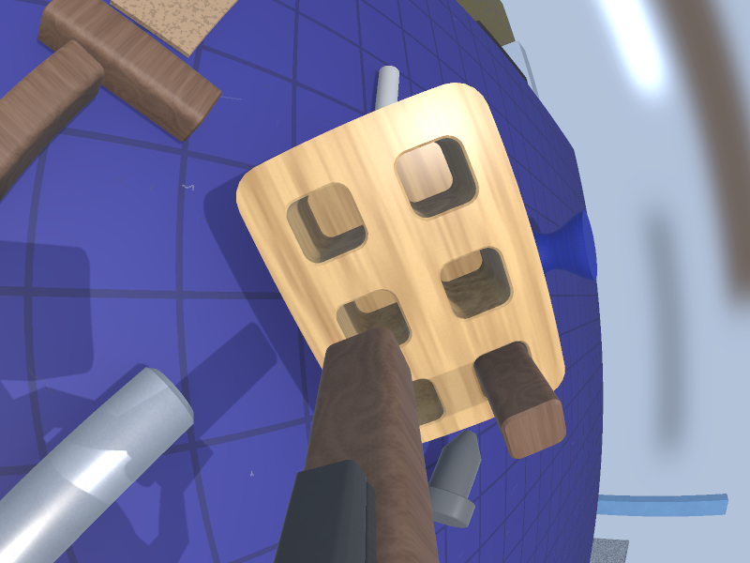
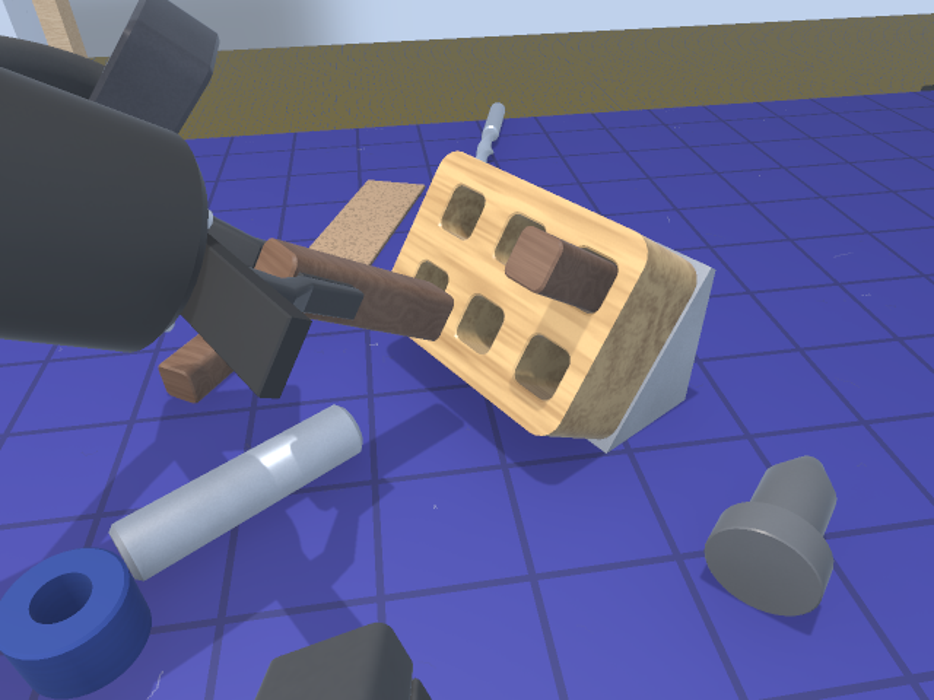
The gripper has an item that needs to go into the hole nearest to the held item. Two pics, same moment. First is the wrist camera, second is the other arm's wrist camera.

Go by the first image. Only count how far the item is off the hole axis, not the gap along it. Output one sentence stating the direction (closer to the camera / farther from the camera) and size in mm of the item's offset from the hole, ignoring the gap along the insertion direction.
The item is 1.6 mm closer to the camera.
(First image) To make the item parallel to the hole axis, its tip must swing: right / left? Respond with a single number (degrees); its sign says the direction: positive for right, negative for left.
1.1
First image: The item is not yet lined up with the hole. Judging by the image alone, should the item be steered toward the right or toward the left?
Toward the right
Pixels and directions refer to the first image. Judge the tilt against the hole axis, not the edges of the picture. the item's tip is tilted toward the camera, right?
yes
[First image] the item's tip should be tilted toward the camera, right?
no
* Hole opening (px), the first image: [373, 326]
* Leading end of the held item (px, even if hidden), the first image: [368, 362]
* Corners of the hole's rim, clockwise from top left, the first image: [330, 310], [390, 287], [413, 340], [357, 361]
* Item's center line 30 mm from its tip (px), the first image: [368, 444]
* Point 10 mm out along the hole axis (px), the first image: [372, 340]
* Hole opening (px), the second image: [478, 324]
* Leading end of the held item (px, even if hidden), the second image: [432, 311]
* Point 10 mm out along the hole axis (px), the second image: [462, 320]
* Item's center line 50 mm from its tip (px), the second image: [327, 287]
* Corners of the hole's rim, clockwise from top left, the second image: [473, 291], [506, 312], [483, 358], [452, 335]
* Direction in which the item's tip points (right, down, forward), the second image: [0.62, 0.10, 0.78]
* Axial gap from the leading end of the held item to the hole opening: 2.54 cm
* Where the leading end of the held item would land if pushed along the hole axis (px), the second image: [475, 322]
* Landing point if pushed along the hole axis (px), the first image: [370, 321]
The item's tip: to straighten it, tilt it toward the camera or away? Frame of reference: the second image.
Toward, by 2.4°.
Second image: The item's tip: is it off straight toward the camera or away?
Away, by 2.4°.
